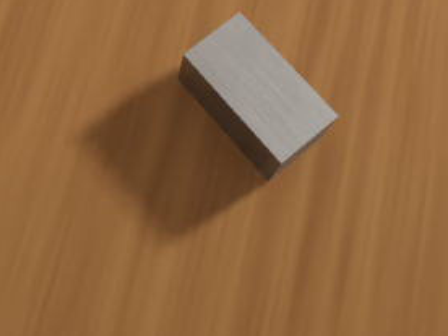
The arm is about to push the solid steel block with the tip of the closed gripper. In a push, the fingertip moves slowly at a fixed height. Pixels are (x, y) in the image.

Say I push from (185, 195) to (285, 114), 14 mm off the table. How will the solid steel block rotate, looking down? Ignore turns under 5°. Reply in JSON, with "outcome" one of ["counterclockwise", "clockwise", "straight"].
{"outcome": "counterclockwise"}
